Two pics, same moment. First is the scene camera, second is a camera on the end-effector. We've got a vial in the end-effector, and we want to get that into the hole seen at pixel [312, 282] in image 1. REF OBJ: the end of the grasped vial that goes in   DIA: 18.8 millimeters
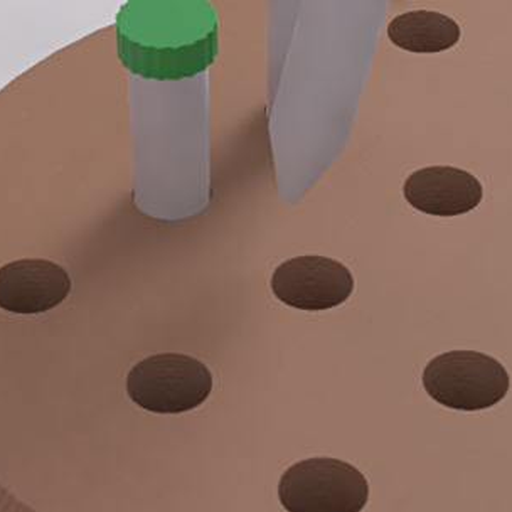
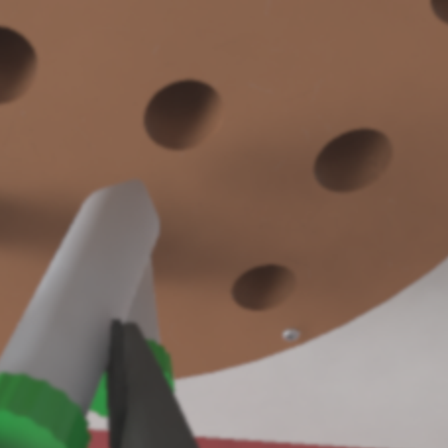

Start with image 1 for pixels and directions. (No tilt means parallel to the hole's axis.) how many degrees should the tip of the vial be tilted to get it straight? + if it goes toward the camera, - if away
-13°

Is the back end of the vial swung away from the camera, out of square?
Yes

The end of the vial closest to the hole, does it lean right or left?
It leans left.

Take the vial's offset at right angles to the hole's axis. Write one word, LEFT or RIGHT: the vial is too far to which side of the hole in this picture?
LEFT

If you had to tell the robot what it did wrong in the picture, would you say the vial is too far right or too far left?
I'd say it's too far left.

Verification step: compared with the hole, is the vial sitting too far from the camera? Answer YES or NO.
YES

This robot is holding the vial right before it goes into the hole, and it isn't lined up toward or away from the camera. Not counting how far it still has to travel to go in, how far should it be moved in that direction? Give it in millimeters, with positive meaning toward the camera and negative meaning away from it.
+15.5 mm
